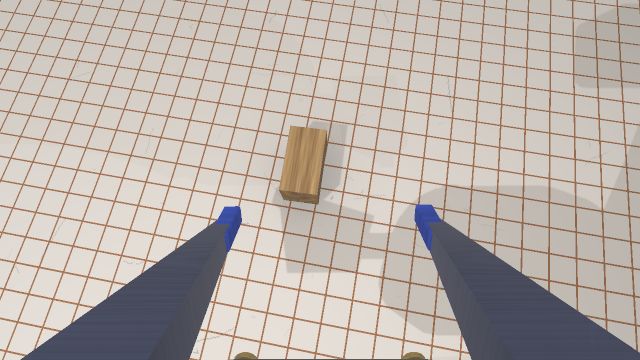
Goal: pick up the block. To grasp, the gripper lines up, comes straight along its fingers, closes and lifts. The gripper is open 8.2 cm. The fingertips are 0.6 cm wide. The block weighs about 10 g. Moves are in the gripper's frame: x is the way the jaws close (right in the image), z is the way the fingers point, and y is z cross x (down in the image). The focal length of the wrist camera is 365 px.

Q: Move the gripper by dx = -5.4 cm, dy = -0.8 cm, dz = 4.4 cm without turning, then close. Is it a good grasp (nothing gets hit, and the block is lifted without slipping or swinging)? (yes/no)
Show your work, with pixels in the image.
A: Open fingertips: [163, 167] and [304, 165]
Their height above the table: 0.7 cm
Way in: a finger hits the block at [314, 187].
Answer: no

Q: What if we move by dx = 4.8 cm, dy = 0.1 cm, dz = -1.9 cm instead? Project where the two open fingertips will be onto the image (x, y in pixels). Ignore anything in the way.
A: [343, 236] and [537, 235]

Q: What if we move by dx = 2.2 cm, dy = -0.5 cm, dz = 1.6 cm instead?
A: [290, 190] and [451, 188]

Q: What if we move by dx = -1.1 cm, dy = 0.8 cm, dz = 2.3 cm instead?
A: [232, 207] and [383, 206]
